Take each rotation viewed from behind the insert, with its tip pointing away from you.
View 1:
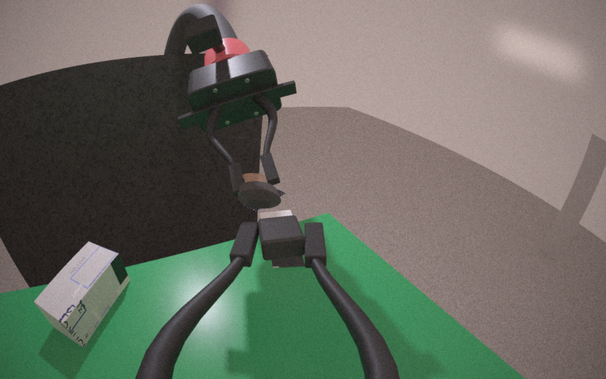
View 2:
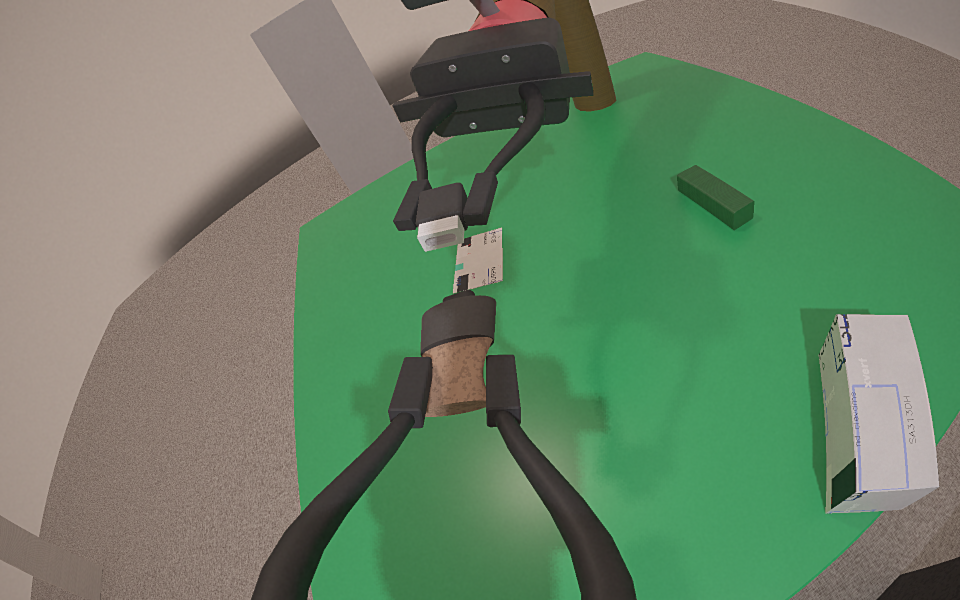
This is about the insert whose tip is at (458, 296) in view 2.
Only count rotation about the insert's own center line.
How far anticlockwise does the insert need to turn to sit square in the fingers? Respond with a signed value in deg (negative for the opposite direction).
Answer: -26
